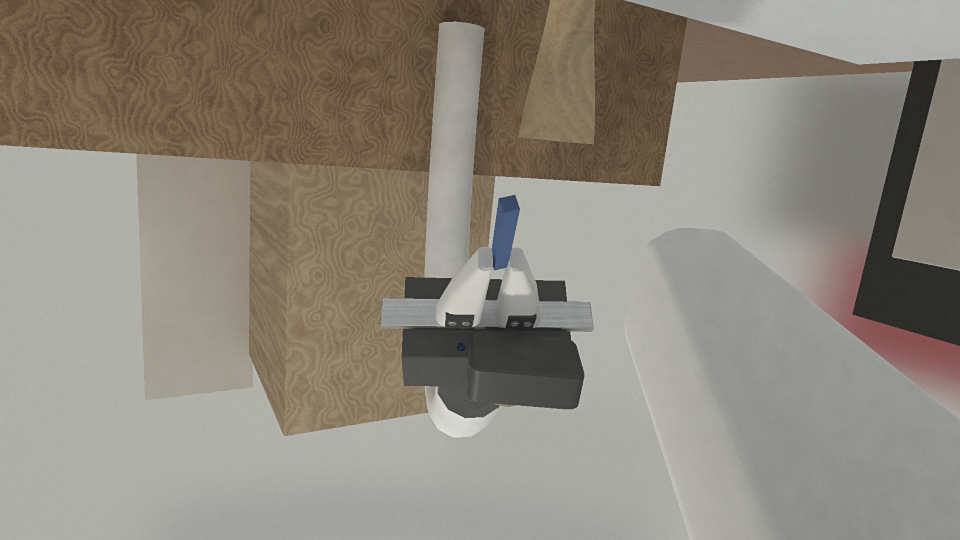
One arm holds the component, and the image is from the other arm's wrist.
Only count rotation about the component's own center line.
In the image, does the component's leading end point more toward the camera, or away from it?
toward
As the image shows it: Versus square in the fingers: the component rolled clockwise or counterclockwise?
counterclockwise
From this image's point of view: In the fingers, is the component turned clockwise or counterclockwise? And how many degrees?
counterclockwise, 14.3°
